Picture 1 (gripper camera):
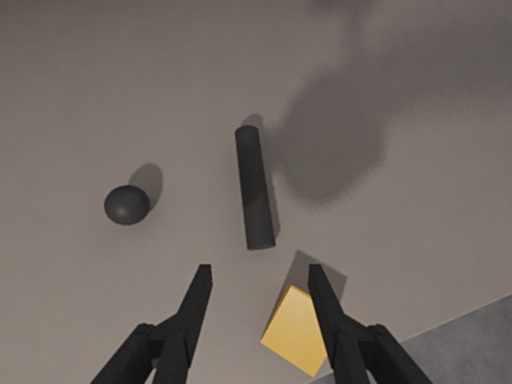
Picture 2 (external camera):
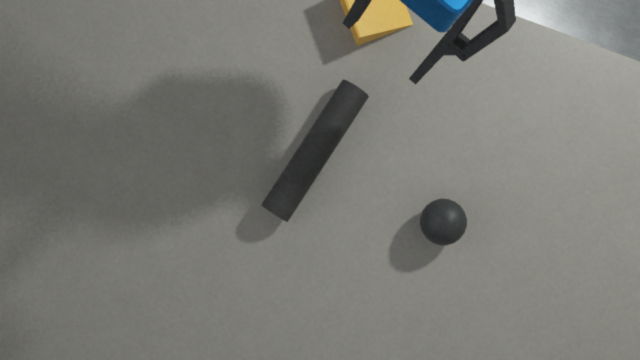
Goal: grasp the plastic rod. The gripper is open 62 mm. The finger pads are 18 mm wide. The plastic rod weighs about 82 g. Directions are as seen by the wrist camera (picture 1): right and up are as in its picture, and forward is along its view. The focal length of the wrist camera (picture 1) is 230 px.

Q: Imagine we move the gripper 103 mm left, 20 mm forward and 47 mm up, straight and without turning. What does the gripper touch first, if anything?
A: Nothing
